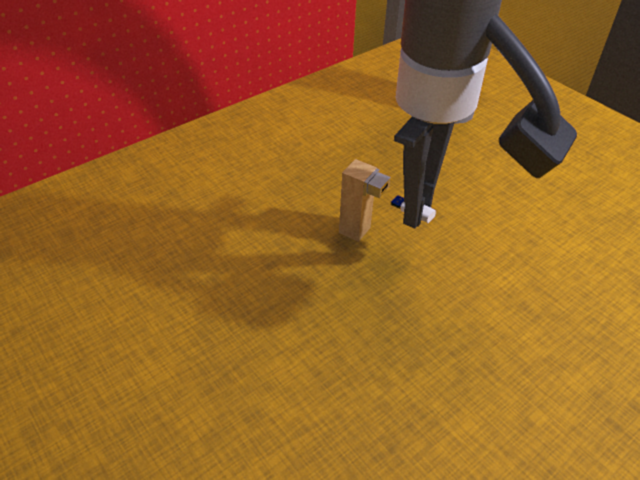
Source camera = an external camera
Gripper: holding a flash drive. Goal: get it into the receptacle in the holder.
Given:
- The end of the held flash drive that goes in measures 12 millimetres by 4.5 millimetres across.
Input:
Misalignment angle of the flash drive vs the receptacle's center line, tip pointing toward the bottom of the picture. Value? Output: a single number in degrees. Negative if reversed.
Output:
-1

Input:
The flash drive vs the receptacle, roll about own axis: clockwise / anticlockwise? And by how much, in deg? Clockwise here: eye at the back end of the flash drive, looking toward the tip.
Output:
Hard to tell from this view: somewhere between 13 degrees clockwise and 24 degrees anticlockwise. A closer look or another angle would help.

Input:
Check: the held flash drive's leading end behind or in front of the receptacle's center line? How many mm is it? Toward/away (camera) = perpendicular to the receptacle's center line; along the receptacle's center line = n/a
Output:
Unclear from this view: somewhere between 4.0 mm behind and 17.0 mm behind. I'd look again from closer, or from another side.

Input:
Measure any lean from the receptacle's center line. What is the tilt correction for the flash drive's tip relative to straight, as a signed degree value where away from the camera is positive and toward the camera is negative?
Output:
-8°

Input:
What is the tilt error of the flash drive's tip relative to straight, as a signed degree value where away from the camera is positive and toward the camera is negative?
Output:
+8°
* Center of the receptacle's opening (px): [384, 187]
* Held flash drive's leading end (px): [394, 199]
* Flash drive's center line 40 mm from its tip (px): [430, 216]
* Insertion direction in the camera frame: [-0.84, -0.39, 0.37]
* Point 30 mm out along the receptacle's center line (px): [413, 199]
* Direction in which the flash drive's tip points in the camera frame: [-0.77, -0.41, 0.49]
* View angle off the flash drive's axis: 65 degrees
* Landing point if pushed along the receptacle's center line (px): [383, 195]
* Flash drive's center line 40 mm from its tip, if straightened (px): [432, 215]
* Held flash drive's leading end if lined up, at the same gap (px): [395, 191]
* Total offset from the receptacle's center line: 9.8 mm
